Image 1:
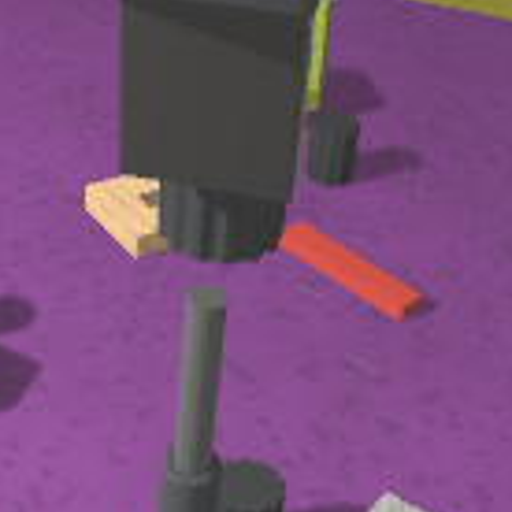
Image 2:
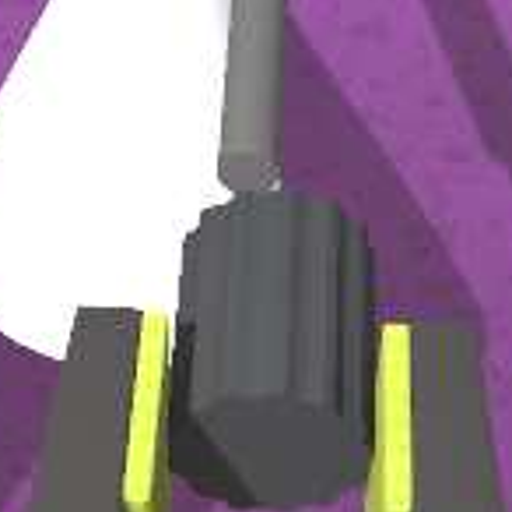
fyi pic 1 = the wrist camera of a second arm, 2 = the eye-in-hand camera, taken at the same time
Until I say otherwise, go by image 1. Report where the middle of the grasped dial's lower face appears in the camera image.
(220, 229)

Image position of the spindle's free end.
(207, 296)

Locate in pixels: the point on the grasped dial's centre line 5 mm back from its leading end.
(222, 200)

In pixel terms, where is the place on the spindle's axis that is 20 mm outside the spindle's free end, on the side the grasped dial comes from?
(217, 180)

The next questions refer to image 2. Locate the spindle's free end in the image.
(247, 174)

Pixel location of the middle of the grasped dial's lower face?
(278, 253)

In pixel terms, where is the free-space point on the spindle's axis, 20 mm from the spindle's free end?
(237, 332)

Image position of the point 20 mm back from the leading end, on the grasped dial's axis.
(270, 425)

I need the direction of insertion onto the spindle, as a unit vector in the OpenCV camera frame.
[0.03, -0.75, 0.66]

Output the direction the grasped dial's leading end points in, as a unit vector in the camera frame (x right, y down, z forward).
[0.03, -0.75, 0.66]

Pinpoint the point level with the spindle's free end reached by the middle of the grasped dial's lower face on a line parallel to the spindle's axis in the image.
(282, 179)

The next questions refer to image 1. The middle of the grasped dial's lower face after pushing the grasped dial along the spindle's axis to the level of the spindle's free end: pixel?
(215, 284)

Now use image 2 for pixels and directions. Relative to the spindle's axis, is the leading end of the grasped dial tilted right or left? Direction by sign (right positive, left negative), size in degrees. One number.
0

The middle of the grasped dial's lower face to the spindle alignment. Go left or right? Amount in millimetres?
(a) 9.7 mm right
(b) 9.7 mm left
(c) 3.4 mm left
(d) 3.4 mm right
c

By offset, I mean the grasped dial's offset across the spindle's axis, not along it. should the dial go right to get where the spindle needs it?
no

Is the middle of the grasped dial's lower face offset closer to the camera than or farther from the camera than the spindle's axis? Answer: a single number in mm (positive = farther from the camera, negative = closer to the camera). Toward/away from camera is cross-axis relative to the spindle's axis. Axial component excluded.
+0.4
